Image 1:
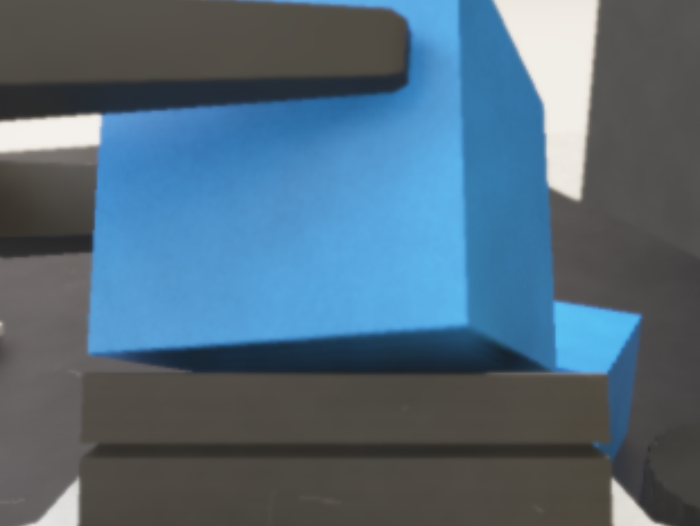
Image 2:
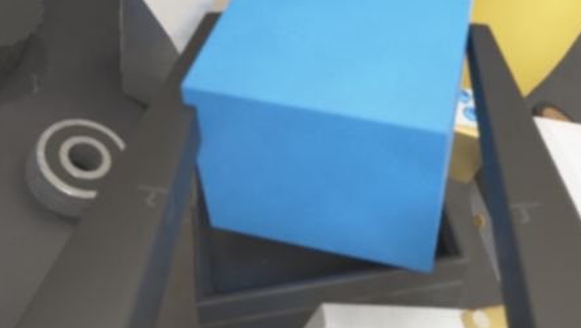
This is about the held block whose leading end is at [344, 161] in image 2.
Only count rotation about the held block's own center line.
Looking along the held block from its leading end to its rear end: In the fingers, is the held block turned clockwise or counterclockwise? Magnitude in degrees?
counterclockwise, 11.7°
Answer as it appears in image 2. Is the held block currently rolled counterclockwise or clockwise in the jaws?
clockwise
